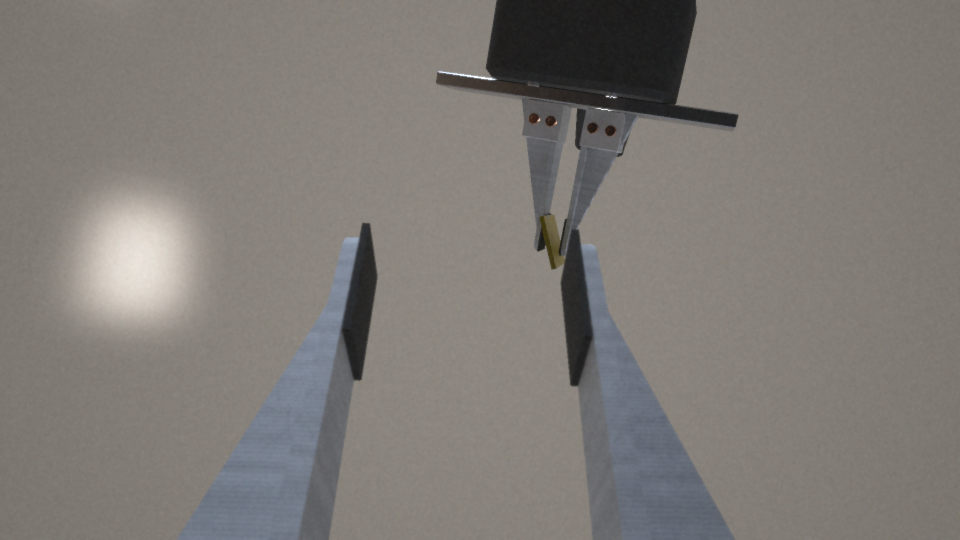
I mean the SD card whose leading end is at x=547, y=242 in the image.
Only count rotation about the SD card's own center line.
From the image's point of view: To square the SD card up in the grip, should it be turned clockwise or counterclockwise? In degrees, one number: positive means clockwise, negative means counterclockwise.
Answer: 25
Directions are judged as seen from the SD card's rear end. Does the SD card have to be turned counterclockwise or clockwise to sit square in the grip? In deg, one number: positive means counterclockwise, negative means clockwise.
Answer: 25
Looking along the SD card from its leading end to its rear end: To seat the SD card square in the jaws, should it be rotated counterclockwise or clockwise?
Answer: clockwise
